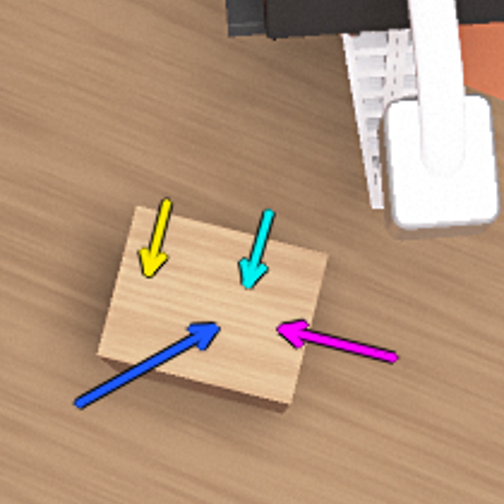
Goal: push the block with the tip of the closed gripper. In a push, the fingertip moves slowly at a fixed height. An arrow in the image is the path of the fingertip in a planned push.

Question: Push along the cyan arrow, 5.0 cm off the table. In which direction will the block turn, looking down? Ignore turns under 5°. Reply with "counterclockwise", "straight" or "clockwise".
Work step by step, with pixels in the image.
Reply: The push goes from (268, 213) to (248, 283).
In the image, it goes mostly down.
The center of mass is at (214, 317).
The push's line passes right of the center of mass.
Pushing down, right of the center of mass, turns it clockwise.
Answer: clockwise
